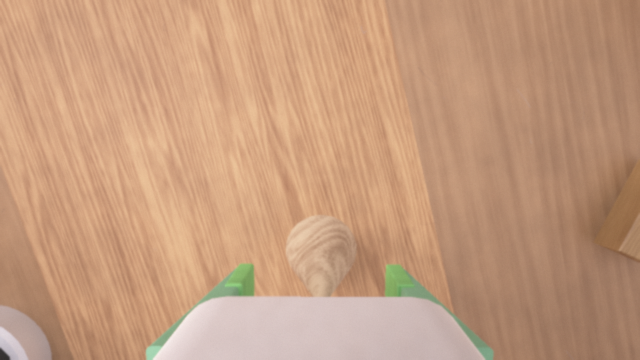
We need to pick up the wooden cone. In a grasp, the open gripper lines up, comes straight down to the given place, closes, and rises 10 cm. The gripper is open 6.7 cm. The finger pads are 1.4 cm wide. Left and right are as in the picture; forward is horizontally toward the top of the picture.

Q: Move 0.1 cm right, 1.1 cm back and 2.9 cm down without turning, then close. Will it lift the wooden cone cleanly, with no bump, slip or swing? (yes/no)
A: yes

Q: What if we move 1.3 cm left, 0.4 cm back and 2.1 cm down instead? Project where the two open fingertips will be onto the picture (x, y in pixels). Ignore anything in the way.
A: [240, 270] and [355, 271]

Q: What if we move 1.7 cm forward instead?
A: [253, 248] and [386, 248]

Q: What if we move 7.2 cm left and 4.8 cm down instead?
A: [162, 248] and [262, 248]

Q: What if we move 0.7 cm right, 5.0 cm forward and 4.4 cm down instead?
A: [279, 175] and [383, 175]

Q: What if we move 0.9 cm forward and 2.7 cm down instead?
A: [264, 245] and [375, 246]

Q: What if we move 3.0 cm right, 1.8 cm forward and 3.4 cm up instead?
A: [311, 272] and [481, 273]

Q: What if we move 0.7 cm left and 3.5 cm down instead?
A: [255, 255] and [361, 255]

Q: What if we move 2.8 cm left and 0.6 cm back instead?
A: [199, 290] and [329, 290]
